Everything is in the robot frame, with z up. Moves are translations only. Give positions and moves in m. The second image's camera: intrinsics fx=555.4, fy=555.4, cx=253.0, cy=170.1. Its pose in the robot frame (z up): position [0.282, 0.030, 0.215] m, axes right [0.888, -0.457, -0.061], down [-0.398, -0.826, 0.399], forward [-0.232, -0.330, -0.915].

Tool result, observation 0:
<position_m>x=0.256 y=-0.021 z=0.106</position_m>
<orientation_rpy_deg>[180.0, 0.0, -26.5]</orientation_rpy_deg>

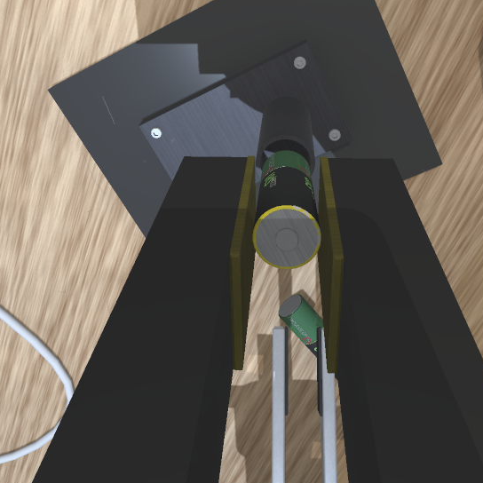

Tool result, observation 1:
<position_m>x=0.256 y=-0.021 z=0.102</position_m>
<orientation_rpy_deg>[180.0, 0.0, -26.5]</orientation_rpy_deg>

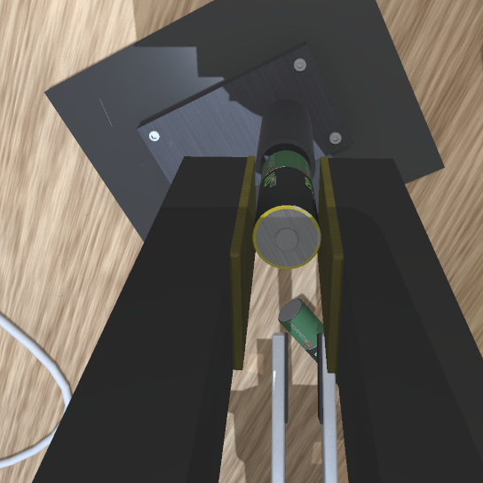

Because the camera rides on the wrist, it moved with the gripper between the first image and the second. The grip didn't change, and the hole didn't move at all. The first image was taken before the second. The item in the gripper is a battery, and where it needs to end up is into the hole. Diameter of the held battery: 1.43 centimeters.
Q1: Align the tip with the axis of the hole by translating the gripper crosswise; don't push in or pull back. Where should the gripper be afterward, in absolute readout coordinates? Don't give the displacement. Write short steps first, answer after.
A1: Now at x=0.256 y=-0.021 z=0.102
Move by x=-0.001 y=-0.002 z=0.000
x: 0.256 - 0.001 = 0.255
y: -0.021 - 0.002 = -0.023
z: 0.102 + 0.000 = 0.102
=> x=0.255 y=-0.023 z=0.102
